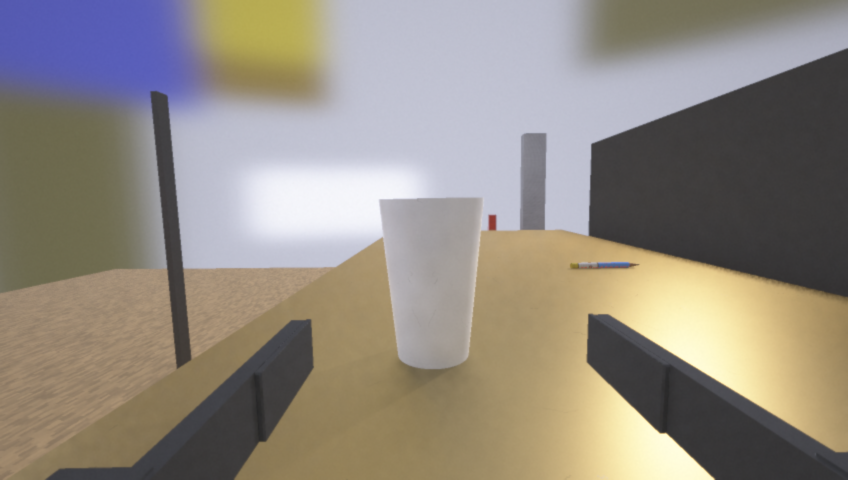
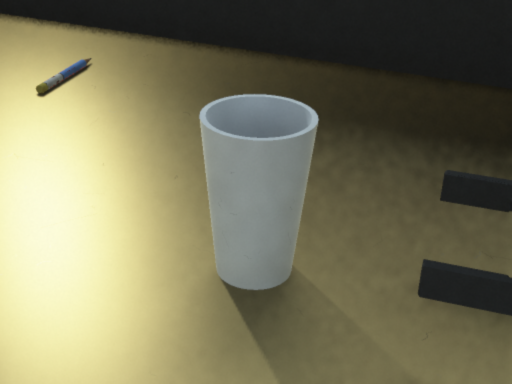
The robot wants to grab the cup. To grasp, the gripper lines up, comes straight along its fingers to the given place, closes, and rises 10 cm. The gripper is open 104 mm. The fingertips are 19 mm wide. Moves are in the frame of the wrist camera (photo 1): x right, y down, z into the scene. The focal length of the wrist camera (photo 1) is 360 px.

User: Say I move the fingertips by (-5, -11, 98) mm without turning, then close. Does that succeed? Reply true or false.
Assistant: true

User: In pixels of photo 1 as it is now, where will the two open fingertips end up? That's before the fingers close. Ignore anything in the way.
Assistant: (351, 283) and (511, 280)

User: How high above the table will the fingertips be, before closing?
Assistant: 52 mm
